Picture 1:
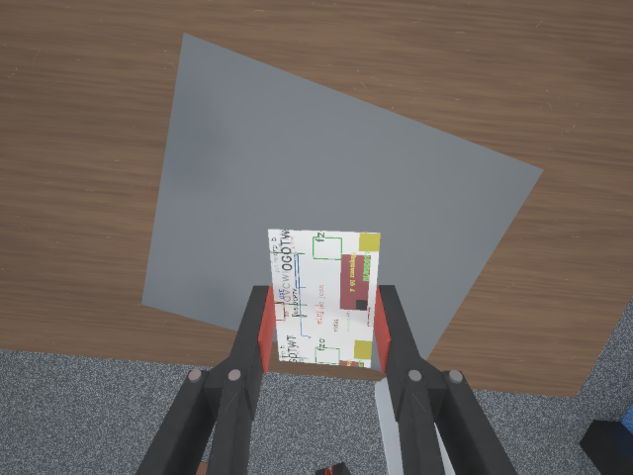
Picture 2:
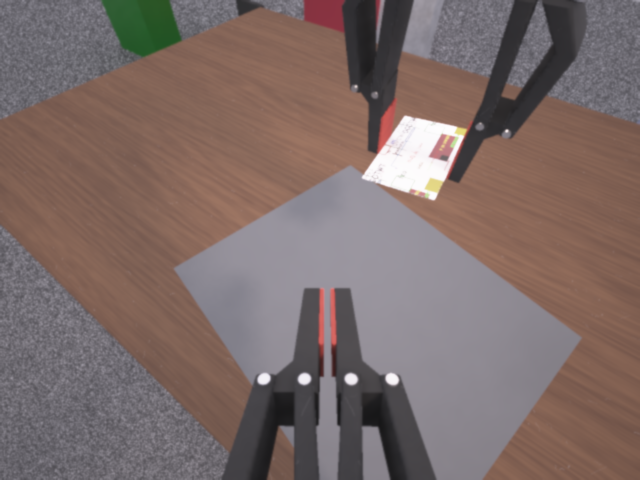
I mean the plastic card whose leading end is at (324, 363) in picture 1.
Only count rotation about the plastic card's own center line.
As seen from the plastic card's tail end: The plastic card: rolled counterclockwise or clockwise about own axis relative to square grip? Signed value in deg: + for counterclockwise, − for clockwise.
-6
